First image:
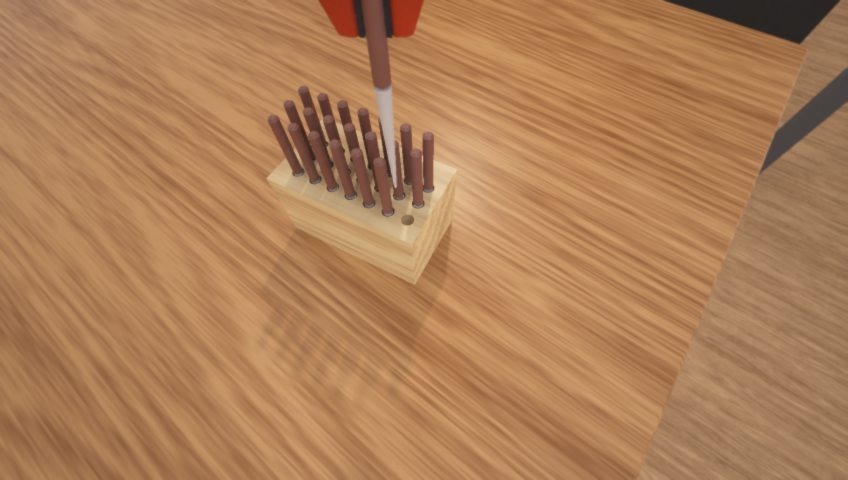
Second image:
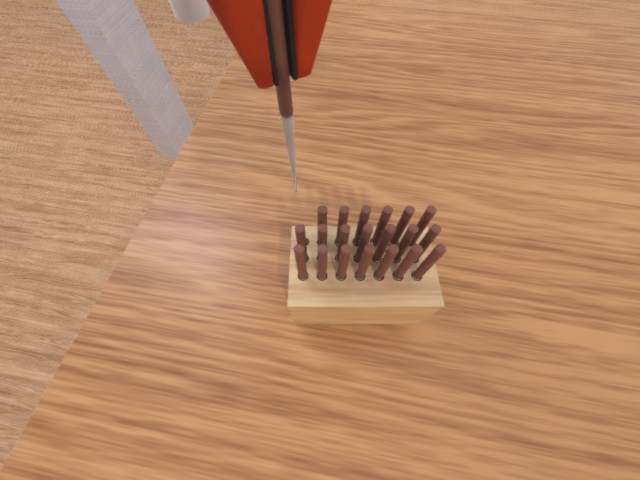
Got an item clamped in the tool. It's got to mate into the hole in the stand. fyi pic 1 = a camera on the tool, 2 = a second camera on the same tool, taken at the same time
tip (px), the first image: (395, 186)
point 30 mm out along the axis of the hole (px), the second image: (301, 216)
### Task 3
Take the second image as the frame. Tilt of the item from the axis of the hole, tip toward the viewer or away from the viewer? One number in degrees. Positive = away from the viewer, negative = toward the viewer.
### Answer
-0.5
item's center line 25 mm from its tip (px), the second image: (292, 156)
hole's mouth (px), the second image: (304, 241)
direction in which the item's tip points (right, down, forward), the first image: [0.01, 0.48, 0.88]
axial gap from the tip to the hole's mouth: 39.6 mm
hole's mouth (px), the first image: (407, 219)
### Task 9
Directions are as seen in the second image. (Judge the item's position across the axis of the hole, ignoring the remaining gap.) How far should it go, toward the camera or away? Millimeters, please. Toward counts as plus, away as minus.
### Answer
+10.3 mm
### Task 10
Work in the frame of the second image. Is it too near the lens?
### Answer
No
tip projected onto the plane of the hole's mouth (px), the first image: (401, 236)
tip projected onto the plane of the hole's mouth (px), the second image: (301, 228)
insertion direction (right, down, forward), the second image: [0.00, 0.47, 0.88]
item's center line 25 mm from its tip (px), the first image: (389, 141)
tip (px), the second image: (296, 191)
